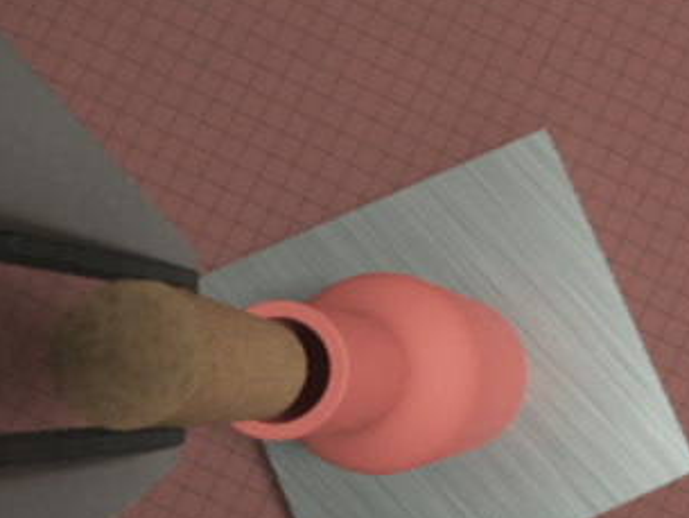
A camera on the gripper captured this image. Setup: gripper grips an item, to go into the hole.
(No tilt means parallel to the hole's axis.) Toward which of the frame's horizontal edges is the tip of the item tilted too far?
Toward the bottom edge
